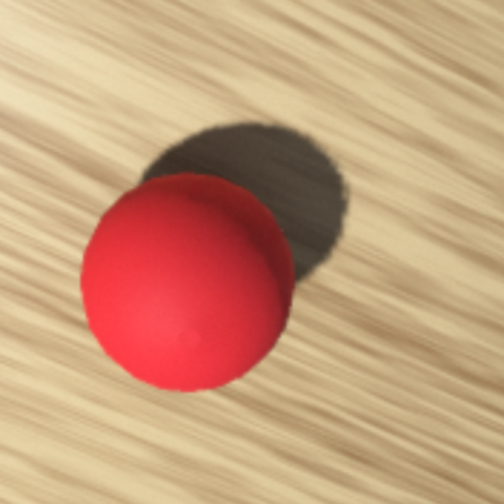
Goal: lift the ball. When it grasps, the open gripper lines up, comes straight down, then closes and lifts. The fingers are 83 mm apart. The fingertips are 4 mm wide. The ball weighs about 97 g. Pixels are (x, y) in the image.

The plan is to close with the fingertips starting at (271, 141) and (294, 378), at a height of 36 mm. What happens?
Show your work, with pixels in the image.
Way in: clear.
The fingers overlap it by 15 mm from their tips.
They meet a corner or a slope.
That's too steep for friction to hold.
Answer: It slips out as the fingers close.
